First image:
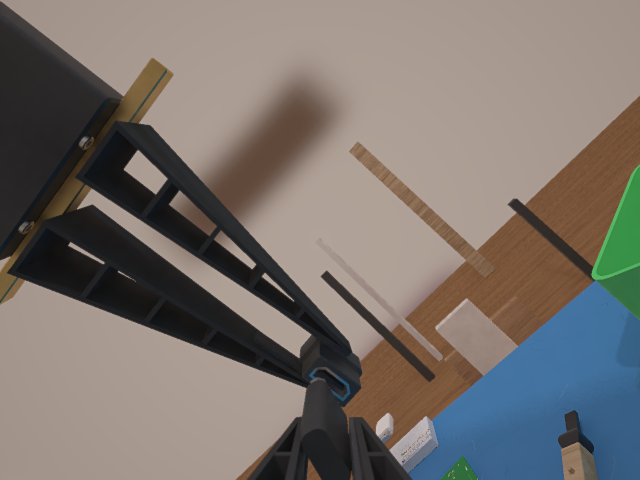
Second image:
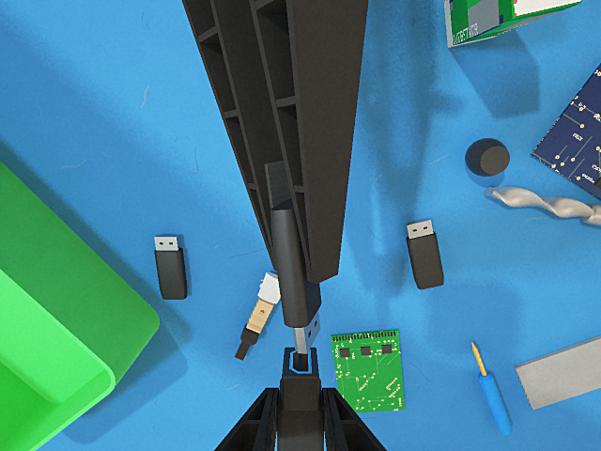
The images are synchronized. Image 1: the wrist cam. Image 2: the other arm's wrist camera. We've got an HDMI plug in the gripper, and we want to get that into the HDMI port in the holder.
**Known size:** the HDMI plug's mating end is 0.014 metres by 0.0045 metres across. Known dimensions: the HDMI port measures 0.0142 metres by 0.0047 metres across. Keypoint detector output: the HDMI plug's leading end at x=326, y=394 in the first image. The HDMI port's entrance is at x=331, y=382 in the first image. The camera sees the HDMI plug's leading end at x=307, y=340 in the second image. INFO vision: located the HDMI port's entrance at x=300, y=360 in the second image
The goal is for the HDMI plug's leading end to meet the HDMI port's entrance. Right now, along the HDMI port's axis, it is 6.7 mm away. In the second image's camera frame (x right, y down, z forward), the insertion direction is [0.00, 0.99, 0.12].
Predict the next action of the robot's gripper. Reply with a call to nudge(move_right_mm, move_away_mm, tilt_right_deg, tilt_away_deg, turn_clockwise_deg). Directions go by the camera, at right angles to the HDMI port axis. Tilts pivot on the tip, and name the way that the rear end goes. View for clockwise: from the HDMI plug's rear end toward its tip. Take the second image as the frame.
nudge(-2.1, 0.9, 7, 7, -20)
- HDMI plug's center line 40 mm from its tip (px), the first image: x=326, y=453
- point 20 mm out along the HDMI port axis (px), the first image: x=333, y=414
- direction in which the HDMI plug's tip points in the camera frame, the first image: [0.02, 0.01, 1.00]
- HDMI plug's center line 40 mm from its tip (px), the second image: x=291, y=213
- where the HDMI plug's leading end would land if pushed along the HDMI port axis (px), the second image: x=307, y=361
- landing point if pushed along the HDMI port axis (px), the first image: x=326, y=384

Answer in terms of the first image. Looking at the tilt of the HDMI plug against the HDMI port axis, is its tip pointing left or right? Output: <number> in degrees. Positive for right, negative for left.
1

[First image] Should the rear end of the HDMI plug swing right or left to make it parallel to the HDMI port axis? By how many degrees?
right, 1 deg
